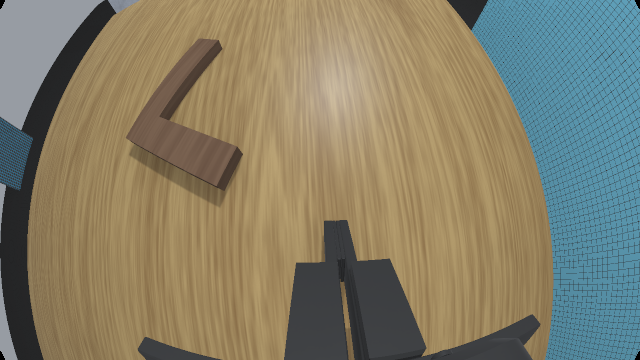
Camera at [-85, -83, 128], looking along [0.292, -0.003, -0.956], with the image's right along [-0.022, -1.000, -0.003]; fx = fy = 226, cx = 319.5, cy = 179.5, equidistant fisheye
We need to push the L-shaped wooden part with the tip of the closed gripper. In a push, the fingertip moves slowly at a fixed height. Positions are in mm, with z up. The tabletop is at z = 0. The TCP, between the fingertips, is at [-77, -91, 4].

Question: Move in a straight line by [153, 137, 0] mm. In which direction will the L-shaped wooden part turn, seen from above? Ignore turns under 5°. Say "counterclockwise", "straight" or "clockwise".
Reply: counterclockwise

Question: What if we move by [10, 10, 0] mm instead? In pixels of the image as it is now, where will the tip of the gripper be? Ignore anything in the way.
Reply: [316, 213]

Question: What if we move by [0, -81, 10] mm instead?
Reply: [471, 219]

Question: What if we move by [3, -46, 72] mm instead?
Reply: [498, 190]

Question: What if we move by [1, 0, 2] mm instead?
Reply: [335, 230]

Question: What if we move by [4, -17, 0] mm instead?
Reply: [366, 222]
